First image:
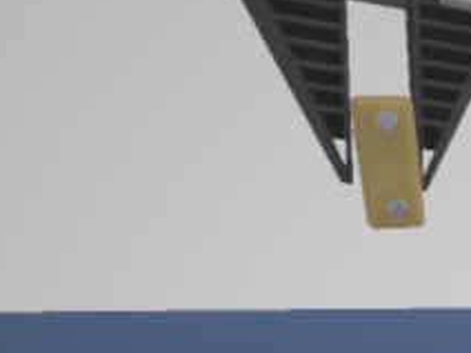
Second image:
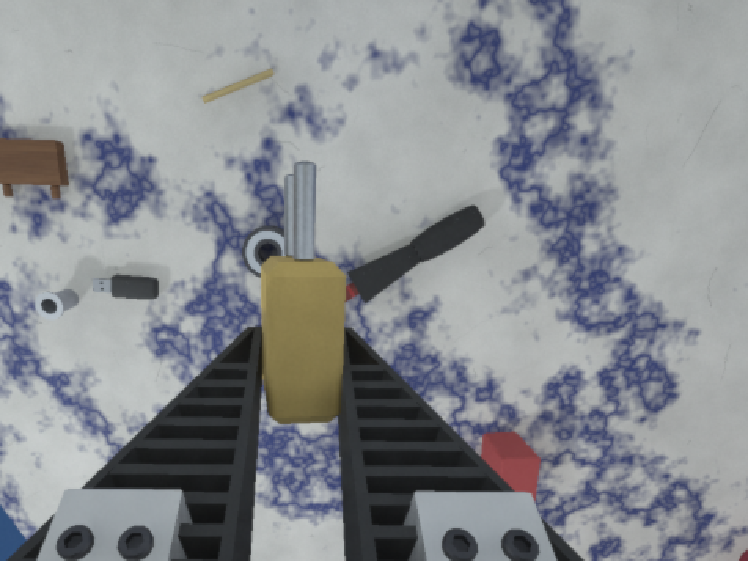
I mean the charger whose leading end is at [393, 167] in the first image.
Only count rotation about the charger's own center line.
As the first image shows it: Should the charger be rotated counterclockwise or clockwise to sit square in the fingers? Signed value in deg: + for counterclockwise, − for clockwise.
-7

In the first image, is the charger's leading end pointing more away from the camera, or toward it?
toward

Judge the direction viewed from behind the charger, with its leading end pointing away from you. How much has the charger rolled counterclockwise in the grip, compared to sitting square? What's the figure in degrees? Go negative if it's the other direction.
-7
